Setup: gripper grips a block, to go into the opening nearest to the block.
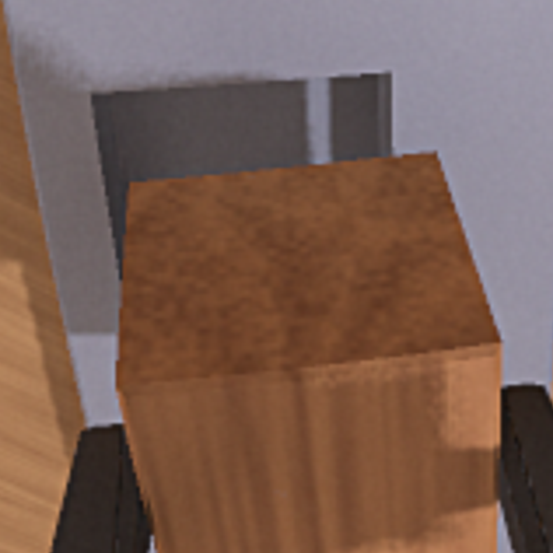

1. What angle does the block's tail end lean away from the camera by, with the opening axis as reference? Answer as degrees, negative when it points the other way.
-1
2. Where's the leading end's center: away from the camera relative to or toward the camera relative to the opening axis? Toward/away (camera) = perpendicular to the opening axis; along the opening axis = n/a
Away
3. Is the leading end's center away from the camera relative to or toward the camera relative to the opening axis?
Away
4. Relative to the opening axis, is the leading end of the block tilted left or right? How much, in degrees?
1° left
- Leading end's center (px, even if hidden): (295, 285)
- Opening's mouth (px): (251, 207)
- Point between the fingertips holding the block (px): (314, 427)
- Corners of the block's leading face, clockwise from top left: (137, 184), (428, 154), (434, 370), (176, 398)
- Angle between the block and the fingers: 1°
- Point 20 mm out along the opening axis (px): (255, 290)
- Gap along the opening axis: 16.3 mm
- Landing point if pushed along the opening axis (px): (288, 218)
